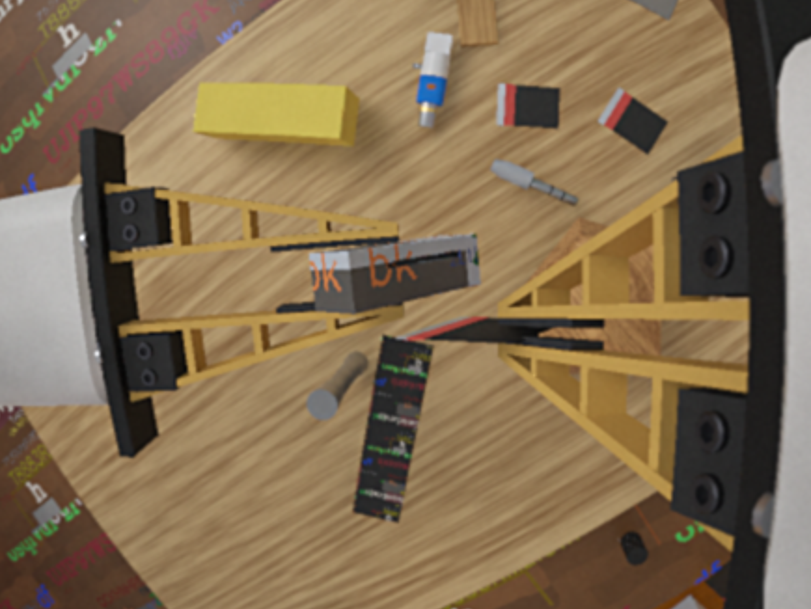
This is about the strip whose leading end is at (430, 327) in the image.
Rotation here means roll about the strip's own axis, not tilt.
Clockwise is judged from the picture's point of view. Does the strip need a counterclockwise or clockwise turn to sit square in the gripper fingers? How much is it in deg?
clockwise, 12°

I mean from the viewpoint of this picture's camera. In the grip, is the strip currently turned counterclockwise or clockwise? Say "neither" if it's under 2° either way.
counterclockwise

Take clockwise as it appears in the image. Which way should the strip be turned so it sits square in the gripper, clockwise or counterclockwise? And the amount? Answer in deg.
clockwise, 12°

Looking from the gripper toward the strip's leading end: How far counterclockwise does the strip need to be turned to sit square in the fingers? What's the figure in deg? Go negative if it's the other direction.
-12
